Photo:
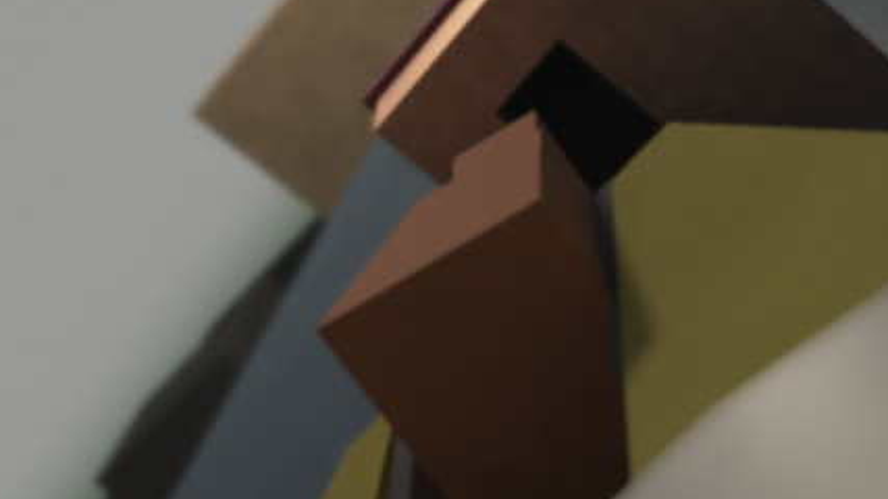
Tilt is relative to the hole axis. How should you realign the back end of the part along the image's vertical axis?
Tilt it up
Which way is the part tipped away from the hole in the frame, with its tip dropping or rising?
rising
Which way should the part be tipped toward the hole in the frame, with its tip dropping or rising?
dropping
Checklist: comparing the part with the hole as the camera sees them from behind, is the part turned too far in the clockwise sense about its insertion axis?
Yes
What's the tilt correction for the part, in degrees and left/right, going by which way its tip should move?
3° left
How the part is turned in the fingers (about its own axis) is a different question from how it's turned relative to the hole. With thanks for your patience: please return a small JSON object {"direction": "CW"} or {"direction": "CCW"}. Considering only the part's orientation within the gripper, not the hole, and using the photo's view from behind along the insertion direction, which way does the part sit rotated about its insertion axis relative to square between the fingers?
{"direction": "CW"}
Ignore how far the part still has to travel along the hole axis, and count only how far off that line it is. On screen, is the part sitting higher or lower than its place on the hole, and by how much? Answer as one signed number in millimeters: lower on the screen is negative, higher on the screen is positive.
-1.4 mm
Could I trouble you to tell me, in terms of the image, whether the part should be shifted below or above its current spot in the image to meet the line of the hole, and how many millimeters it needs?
Above, 1.4 mm
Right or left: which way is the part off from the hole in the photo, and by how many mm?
Left, 6.0 mm
